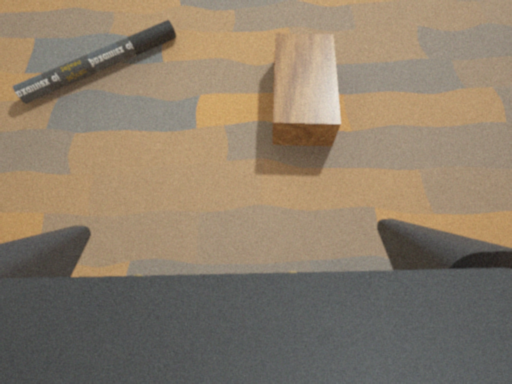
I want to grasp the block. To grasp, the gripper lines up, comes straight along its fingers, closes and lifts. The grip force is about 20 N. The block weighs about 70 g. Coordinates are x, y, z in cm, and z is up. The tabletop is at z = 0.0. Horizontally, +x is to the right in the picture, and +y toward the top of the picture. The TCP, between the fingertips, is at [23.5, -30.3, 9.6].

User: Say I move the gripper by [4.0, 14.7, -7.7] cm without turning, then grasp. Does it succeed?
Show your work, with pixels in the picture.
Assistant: Open fingertips: [229, 80] and [367, 77]
Their height above the table: 1.9 cm
Way in: clear.
The fingers overlap it by 1.8 cm from their tips.
Width at the pads: 4.7 cm
Once gripped, the pads press on it head-on.
Weight: about 70 g
Center of mass: [303, 88]
The pads can hold that.
Answer: Yes.

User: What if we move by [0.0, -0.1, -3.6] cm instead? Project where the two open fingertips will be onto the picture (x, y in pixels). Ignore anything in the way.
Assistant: [126, 256] and [352, 251]

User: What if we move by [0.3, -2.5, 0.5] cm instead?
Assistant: [74, 300] and [403, 293]
